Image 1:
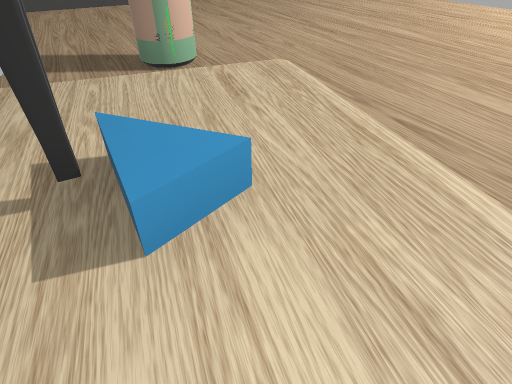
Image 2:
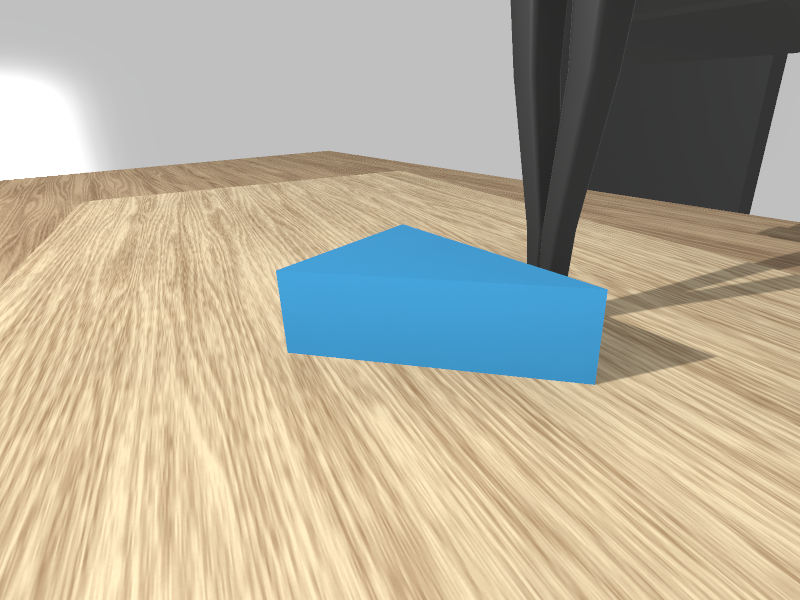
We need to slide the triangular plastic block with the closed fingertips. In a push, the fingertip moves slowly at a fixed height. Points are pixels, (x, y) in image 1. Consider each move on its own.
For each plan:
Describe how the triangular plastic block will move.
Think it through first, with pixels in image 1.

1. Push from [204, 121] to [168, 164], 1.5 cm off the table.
Center of mass: [162, 169]
Looking along the push, its line passes 0.1 cm left of the center of mass.
That leaves almost no lever to turn it.
Answer: It slides along with almost no turn.

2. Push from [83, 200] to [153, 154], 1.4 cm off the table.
Center of mass: [162, 169]
Looking along the push, its line passes 1.7 cm left of the center of mass.
Pushing on the left turns it clockwise.
Answer: It slides, and turns clockwise by about 30° (seen from above).

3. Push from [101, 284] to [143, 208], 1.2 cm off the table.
Center of mass: [162, 169]
The line of the push goes through the center of mass.
The fingertip meets that side 56° from head-on, so it slides along it, and the force ends up right of the center of mass.
That turns it counterclockwise.
Answer: It slides, and turns counterclockwise by about 10° (seen from above).

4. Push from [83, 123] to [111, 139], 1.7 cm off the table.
Center of mass: [162, 169]
The line of the push goes through the center of mass.
That leaves almost no lever to turn it.
Answer: It slides along with almost no turn.

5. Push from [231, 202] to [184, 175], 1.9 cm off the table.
Center of mass: [162, 169]
Looking along the push, its line passes 0.1 cm right of the center of mass.
That leaves almost no lever to turn it.
Answer: It slides along with almost no turn.

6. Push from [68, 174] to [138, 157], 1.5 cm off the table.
Center of mass: [162, 169]
Looking along the push, its line passes 2.0 cm left of the center of mass.
Pushing on the left turns it clockwise.
Answer: It slides, and turns clockwise by about 20° (seen from above).

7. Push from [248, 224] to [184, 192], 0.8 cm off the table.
Center of mass: [162, 169]
Looking along the push, its line passes 0.1 cm left of the center of mass.
That leaves almost no lever to turn it.
Answer: It slides along with almost no turn.

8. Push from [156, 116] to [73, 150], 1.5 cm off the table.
Center of mass: [162, 169]
Looking along the push, its line passes 5.9 cm right of the center of mass.
Pushing on the right turns it counterclockwise.
Answer: It slides, and turns counterclockwise by about 25° (seen from above).
